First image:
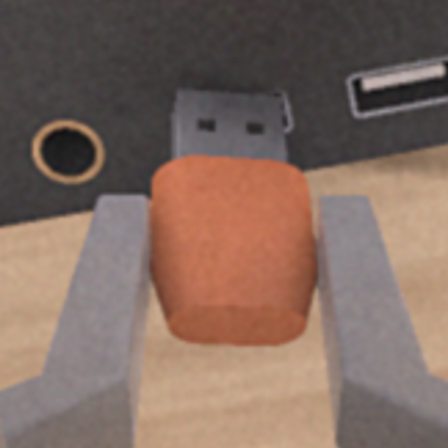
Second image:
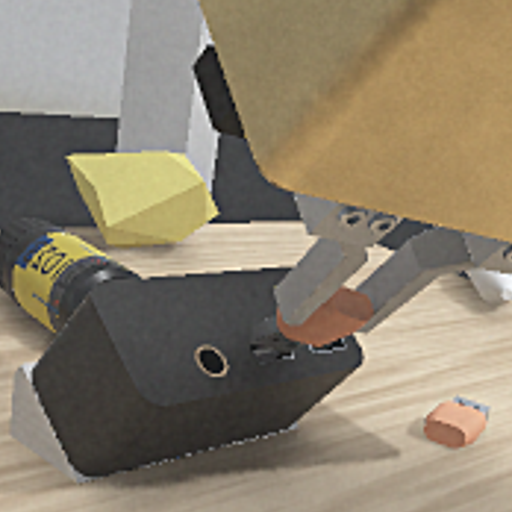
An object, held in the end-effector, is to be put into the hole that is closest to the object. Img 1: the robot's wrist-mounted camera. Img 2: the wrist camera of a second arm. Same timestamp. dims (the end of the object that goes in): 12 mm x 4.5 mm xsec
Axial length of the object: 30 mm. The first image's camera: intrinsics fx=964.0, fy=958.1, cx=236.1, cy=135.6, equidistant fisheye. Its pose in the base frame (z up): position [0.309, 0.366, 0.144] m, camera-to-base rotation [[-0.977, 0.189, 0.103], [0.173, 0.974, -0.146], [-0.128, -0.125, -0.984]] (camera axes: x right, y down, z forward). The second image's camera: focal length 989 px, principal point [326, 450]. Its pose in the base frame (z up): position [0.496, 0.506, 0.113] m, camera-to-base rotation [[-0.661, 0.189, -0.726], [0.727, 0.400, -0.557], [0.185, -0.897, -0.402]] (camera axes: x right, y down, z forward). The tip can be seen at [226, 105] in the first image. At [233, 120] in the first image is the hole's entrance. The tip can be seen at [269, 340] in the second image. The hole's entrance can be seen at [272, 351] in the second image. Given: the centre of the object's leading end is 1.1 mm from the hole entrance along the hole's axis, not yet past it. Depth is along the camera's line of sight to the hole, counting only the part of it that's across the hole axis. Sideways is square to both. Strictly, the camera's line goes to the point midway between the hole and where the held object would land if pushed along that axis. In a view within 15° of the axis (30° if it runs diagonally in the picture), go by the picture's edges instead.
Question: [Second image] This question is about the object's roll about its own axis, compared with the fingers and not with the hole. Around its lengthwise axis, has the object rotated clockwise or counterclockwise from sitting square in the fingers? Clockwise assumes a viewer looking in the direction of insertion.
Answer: Clockwise

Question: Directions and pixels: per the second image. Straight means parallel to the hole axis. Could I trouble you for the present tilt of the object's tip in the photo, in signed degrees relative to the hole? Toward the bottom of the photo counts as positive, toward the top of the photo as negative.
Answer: -14.5°

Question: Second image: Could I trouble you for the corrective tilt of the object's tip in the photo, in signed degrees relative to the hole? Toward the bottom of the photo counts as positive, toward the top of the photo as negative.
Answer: +14.5°

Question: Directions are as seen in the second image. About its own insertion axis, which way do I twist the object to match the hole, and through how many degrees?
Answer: Counterclockwise, through 19.9 degrees.

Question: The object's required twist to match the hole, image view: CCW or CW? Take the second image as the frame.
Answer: CCW

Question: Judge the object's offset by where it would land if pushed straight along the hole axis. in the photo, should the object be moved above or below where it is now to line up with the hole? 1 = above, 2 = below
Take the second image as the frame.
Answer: 2

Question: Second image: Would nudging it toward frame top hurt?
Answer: Yes
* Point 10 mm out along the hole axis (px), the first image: [233, 163]
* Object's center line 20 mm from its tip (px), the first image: [233, 243]
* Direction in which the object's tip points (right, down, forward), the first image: [-0.04, -0.72, 0.69]
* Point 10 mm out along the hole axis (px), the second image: [294, 329]
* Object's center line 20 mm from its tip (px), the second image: [323, 316]
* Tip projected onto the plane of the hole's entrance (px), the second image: [266, 342]
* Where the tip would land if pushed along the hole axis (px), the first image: [226, 100]

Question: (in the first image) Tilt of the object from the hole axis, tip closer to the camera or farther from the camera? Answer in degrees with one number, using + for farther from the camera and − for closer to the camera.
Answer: -16.6

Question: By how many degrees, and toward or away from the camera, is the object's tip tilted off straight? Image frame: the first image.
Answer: 16.6 degrees, toward the camera.
